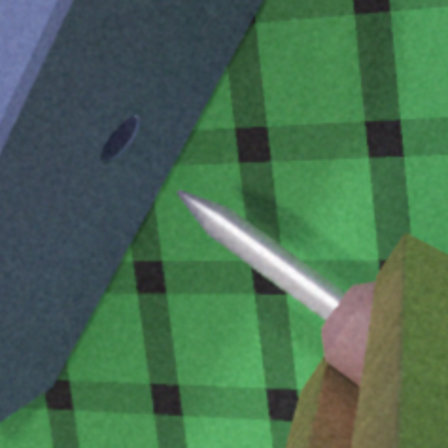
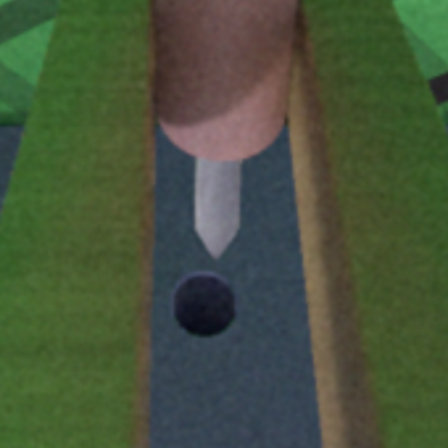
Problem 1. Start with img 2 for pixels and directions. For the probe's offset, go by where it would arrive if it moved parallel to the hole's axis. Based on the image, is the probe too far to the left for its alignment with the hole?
No
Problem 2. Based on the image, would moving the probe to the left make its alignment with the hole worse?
No
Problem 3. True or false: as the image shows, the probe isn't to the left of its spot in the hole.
True
